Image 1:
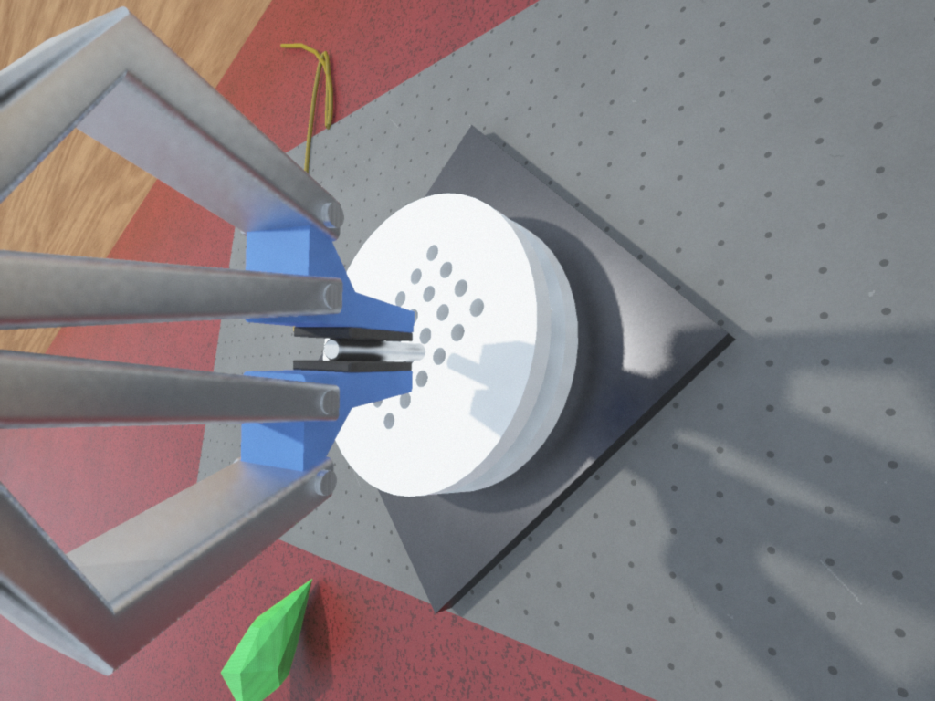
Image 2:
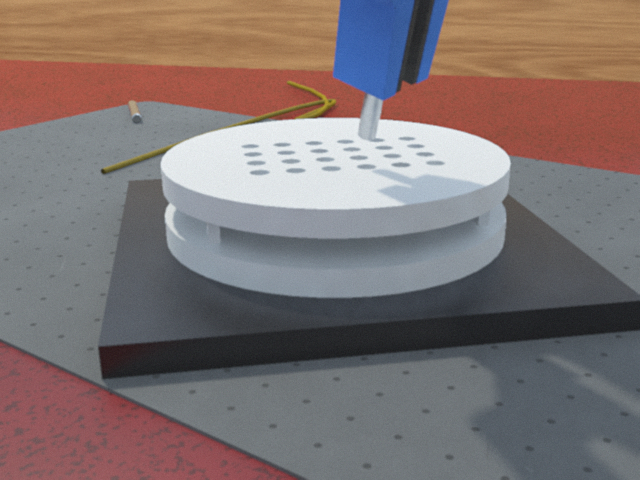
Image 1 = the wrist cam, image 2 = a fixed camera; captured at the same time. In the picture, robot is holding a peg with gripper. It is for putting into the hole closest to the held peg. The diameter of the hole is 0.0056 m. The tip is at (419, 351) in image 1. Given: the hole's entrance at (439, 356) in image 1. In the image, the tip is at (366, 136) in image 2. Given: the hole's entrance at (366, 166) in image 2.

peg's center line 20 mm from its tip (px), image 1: (379, 350)
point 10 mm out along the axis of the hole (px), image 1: (415, 350)
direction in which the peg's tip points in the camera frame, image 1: [0.42, 0.01, 0.91]
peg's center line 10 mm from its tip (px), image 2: (372, 103)
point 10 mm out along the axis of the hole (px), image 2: (367, 130)
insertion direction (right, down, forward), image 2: [0.01, 0.94, 0.35]
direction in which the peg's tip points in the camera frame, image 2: [-0.13, 0.79, 0.60]
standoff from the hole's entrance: 8 mm
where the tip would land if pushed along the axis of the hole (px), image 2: (366, 166)
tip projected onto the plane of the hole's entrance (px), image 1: (438, 356)
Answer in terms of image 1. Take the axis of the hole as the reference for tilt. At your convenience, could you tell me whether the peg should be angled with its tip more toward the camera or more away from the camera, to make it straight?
Toward
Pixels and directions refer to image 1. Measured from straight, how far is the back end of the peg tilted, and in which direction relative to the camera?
18°, toward the camera
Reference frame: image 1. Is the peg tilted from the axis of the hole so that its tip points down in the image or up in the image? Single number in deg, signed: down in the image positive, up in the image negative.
-6
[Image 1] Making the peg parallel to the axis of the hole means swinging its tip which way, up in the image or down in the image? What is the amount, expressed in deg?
6° down
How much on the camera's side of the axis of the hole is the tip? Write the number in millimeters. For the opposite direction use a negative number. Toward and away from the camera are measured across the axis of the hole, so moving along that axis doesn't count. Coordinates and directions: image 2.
0
